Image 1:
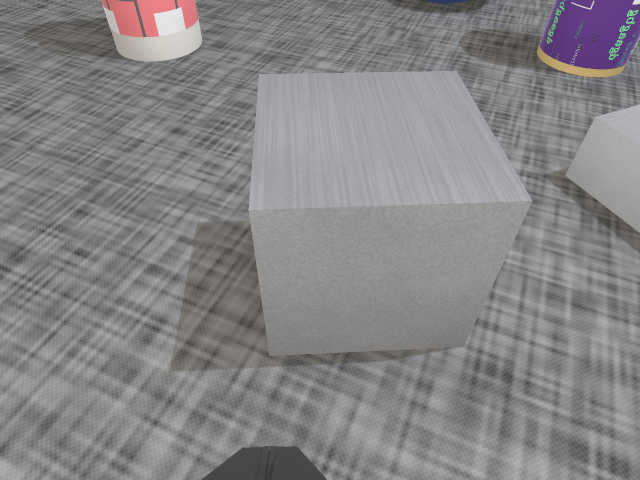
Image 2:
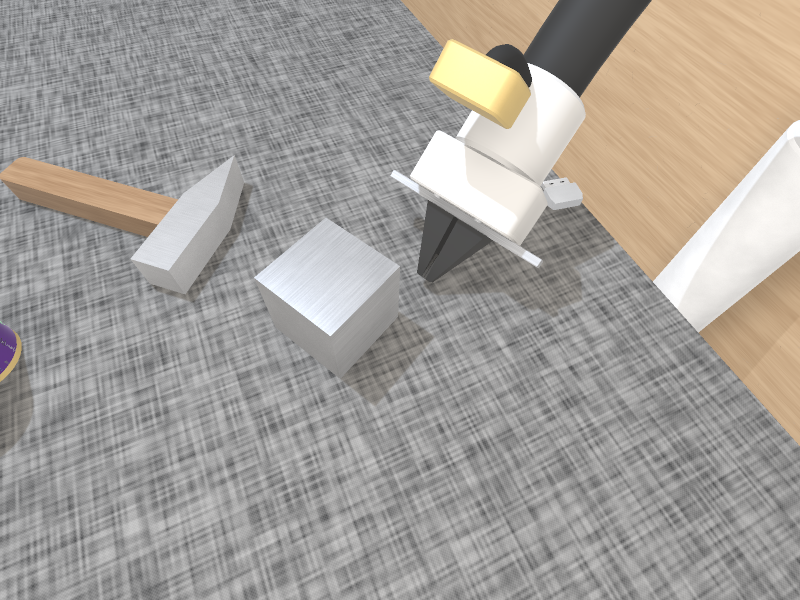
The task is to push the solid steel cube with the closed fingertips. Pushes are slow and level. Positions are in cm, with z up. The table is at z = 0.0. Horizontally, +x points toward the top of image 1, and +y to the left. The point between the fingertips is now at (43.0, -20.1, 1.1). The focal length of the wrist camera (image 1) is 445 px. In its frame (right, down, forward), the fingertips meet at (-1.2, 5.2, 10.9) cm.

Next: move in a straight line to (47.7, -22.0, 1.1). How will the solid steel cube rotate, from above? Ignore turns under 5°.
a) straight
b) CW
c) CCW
a

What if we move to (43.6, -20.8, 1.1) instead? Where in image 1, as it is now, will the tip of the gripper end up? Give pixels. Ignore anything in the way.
(300, 430)

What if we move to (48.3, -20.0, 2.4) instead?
(275, 257)

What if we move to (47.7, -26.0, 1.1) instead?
(465, 299)
